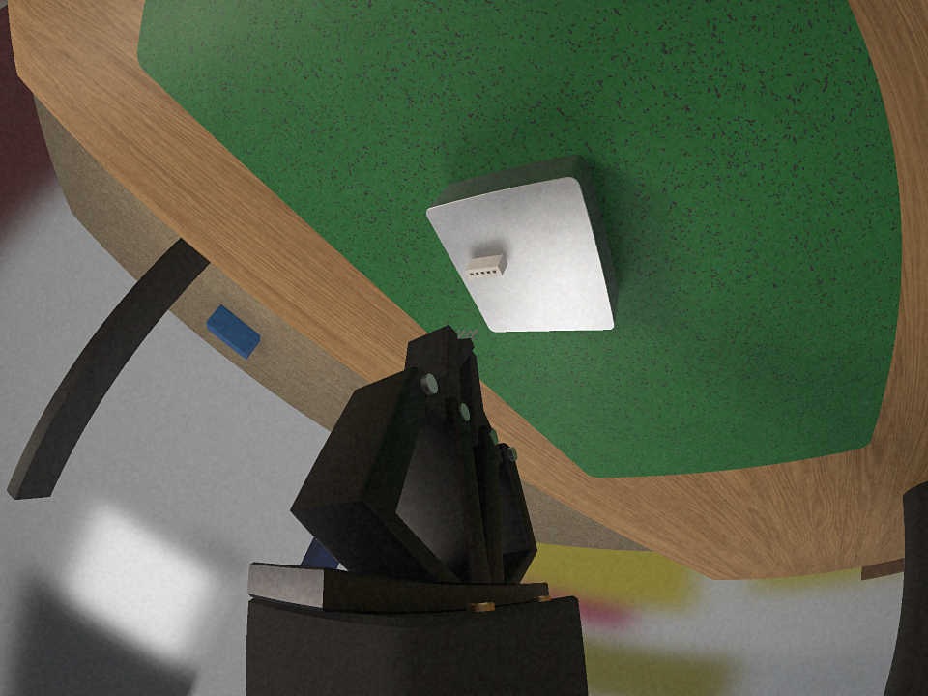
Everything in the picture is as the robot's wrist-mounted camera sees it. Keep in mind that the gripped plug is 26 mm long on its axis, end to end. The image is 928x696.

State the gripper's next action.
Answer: Tilt the gripped plug's rear end 8° right and 5° away from the camera, pivoting on its tip. Shift the gripped plug 3.5 mm left and 1.8 mm towards the camera. Then guide it straight in.
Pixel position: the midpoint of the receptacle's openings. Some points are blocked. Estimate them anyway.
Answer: [483, 273]
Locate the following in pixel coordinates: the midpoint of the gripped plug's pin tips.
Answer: [464, 330]
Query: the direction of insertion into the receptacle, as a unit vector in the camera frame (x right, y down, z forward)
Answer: [0.36, -0.76, 0.55]
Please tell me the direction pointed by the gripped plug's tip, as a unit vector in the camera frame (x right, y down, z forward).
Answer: [0.45, -0.65, 0.62]
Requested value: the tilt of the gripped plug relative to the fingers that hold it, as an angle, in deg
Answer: 30°
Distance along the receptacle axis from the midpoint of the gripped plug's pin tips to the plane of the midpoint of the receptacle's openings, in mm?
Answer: 27.1 mm
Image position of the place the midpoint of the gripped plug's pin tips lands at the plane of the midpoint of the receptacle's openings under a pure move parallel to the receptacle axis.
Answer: [489, 280]
